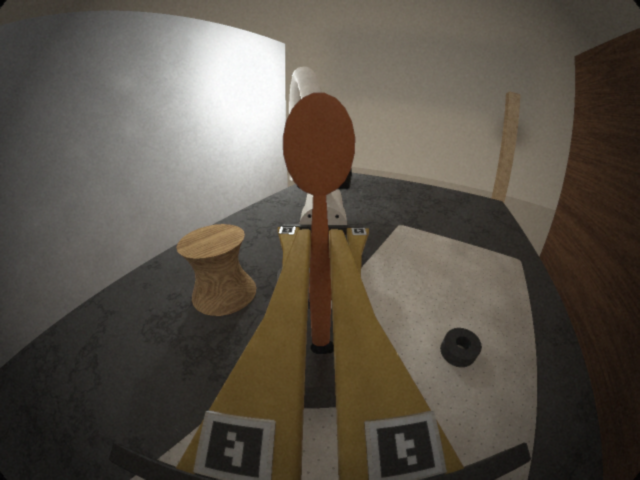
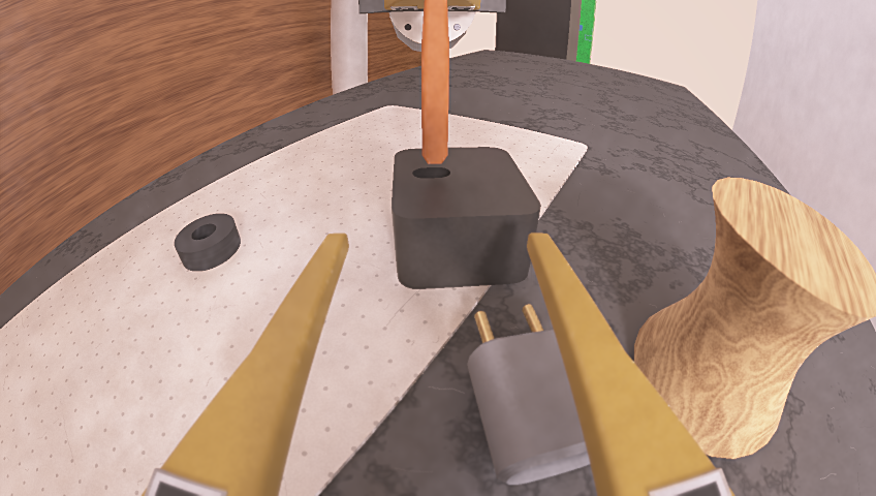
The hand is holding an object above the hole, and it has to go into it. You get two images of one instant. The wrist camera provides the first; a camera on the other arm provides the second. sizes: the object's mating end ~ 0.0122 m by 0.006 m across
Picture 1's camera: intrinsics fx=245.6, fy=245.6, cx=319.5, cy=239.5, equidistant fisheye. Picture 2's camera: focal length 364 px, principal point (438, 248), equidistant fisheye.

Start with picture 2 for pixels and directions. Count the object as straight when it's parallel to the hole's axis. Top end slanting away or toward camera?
away
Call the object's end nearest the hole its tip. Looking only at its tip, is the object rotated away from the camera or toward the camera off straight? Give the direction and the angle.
Toward the camera, 6°
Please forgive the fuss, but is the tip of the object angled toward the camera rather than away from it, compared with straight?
Yes
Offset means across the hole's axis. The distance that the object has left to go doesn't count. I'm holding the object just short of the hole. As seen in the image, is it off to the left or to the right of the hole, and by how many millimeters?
To the right, 1.7 mm
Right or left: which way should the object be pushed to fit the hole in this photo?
It should be pushed to the left.
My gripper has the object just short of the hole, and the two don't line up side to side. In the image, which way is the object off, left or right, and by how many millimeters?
Right, 1.7 mm
